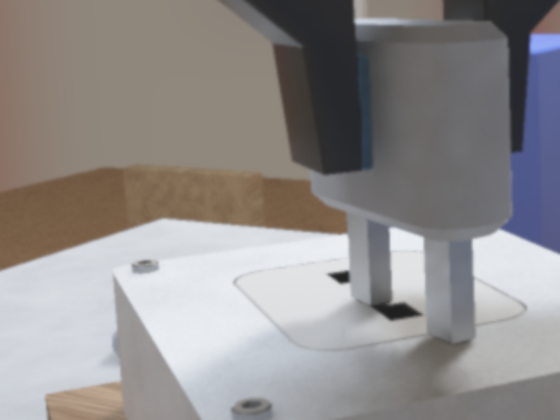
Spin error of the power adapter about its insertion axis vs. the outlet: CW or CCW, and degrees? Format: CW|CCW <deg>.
CCW 9.0
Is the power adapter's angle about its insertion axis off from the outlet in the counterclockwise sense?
Yes.
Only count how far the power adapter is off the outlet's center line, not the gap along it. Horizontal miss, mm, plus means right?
5.7 mm
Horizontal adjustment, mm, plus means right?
-5.7 mm
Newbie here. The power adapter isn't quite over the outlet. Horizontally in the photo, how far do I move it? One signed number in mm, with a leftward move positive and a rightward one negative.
+5.7 mm
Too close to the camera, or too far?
Too close.
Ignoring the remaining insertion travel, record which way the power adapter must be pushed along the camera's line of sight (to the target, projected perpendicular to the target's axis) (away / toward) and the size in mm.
Away, 14.6 mm
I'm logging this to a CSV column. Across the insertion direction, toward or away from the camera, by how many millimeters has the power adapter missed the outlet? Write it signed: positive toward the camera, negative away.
14.6
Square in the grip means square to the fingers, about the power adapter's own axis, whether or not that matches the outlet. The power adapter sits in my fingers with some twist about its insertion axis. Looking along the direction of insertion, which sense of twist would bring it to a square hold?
Clockwise
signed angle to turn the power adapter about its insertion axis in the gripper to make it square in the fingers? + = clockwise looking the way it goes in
+7.6°
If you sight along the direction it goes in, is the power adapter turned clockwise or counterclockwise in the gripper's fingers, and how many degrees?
Counterclockwise, 7.6 degrees
